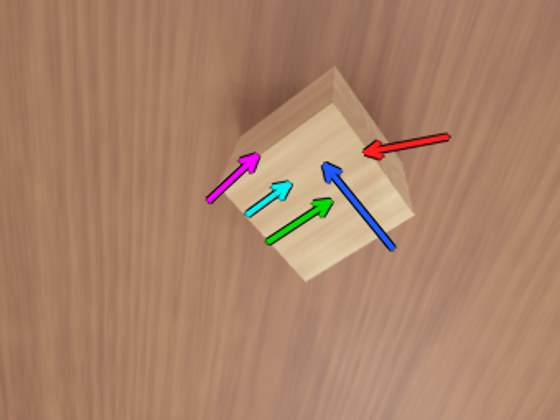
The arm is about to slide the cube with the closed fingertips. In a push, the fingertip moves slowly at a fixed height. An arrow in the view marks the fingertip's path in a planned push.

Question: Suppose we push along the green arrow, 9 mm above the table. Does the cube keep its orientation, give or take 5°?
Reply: No.

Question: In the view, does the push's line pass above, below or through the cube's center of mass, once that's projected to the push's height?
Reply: Below it

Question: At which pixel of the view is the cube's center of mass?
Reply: [320, 173]

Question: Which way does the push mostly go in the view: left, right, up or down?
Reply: right

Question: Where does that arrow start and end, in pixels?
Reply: From [268, 241] to [329, 201]
